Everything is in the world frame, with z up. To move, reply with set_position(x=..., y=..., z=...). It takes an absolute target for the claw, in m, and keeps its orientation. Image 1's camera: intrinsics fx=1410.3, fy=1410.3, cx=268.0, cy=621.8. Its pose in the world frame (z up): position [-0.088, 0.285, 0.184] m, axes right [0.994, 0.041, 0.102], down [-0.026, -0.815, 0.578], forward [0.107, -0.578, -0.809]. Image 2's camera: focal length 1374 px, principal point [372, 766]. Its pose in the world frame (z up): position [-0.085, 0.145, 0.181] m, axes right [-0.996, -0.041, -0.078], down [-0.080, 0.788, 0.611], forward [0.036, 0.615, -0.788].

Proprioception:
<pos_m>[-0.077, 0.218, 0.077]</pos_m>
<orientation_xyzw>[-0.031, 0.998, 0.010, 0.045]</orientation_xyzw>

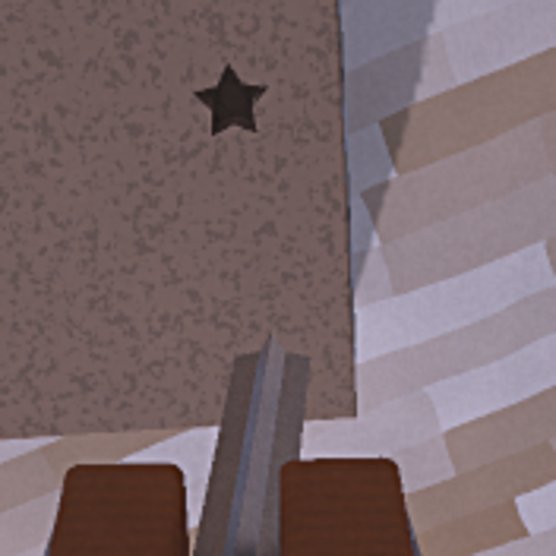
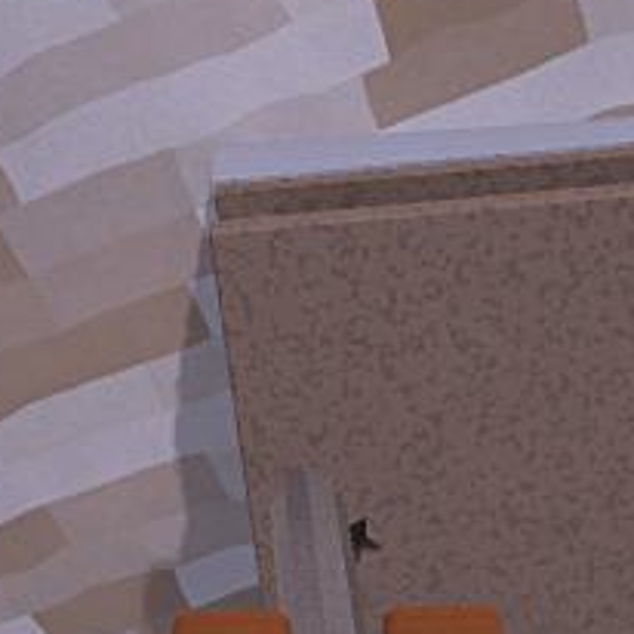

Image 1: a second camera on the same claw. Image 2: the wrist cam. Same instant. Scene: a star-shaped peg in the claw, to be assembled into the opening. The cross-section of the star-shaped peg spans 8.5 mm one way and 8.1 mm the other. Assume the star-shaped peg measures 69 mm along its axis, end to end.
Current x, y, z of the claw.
[-0.077, 0.218, 0.077]
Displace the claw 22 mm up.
set_position(x=-0.077, y=0.218, z=0.099)
